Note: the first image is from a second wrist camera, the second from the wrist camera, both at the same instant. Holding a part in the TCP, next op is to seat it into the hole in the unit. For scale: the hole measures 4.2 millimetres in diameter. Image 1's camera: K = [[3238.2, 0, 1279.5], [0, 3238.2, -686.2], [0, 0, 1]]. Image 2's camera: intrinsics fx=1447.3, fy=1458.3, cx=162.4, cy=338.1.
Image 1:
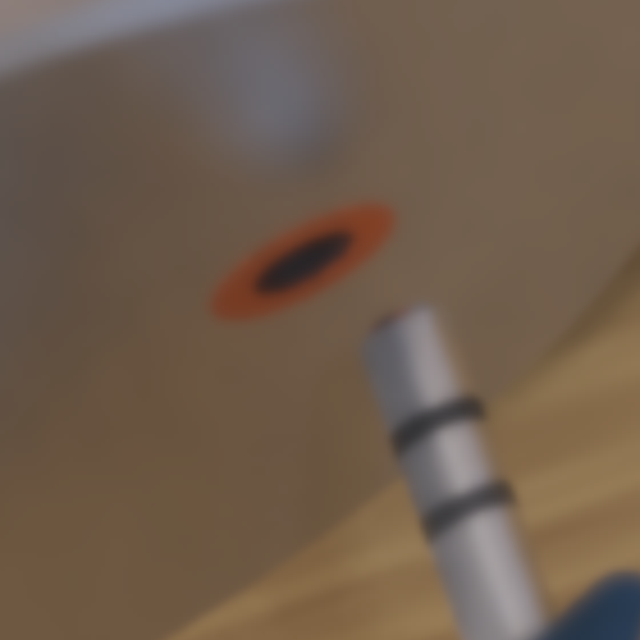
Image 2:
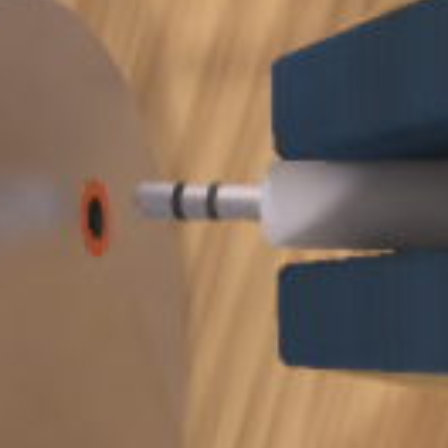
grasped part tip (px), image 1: (399, 320)
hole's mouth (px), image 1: (304, 262)
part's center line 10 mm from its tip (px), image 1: (486, 561)
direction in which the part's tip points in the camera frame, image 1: [-0.45, -0.76, 0.46]
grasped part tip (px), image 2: (139, 200)
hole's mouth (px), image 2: (95, 218)
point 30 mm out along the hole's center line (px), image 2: (404, 200)
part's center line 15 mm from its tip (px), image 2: (286, 203)
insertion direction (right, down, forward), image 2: [-0.94, 0.02, 0.35]
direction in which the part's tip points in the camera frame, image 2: [-0.91, -0.06, 0.41]
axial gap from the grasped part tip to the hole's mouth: 4.0 mm
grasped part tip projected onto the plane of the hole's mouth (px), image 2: (101, 202)
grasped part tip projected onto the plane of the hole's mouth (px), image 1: (356, 233)
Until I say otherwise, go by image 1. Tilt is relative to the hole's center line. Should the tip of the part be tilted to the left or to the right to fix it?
The tip should be tilted to the left.
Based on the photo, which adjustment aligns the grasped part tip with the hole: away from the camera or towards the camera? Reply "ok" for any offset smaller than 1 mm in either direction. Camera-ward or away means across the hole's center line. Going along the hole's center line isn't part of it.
ok
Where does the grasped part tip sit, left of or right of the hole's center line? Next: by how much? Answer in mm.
2.2 mm right
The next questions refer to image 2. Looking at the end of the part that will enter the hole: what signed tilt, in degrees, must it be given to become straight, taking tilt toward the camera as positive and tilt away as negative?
4°
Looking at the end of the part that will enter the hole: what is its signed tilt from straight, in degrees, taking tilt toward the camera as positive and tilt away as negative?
-4°
